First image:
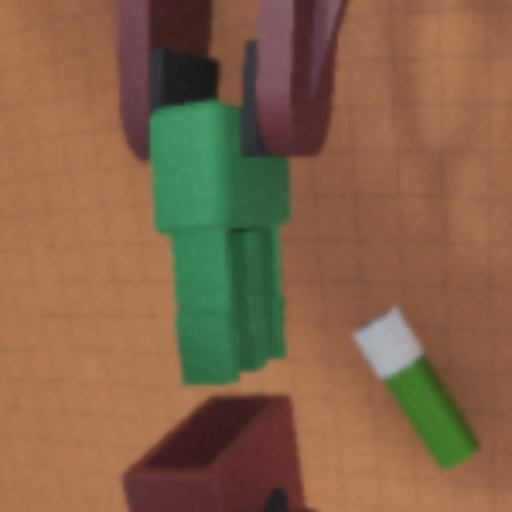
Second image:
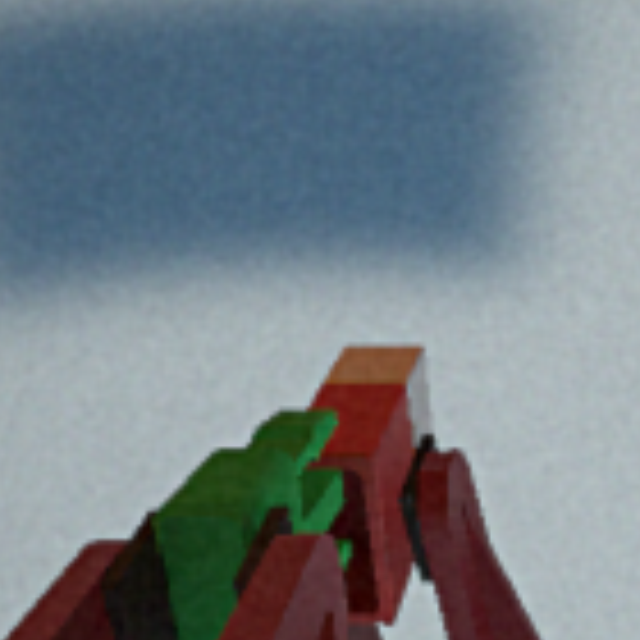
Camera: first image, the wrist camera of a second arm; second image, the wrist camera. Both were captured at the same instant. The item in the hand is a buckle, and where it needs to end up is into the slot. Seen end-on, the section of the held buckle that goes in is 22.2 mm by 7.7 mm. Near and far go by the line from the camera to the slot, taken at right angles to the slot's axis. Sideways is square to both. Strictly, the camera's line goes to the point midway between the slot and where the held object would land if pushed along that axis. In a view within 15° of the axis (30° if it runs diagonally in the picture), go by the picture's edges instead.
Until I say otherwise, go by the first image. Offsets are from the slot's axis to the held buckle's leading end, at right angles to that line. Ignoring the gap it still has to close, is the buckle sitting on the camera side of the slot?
No

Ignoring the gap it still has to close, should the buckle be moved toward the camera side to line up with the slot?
Yes

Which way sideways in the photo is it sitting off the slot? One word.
right

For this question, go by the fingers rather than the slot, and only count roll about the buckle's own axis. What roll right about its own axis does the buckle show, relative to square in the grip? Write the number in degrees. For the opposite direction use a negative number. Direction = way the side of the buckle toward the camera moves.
-0.4

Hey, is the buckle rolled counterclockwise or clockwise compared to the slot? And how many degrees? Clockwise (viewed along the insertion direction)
0.7° counterclockwise

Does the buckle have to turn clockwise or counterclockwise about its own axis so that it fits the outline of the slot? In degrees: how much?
0.7° clockwise

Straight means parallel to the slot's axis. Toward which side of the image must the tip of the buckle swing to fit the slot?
Right

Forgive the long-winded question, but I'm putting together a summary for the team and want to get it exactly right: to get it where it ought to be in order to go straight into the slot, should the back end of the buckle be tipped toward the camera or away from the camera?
Toward

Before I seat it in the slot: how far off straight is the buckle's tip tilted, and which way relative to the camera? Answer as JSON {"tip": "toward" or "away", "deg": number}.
{"tip": "toward", "deg": 7.2}
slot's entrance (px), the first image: (211, 430)
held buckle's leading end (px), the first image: (237, 370)
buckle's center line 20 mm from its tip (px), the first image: (227, 227)
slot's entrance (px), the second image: (338, 544)
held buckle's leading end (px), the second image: (314, 484)
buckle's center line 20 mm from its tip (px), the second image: (264, 554)
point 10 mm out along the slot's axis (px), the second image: (319, 587)
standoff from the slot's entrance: 4.1 mm
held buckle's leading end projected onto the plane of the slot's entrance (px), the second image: (322, 467)
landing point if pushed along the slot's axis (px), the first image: (241, 398)
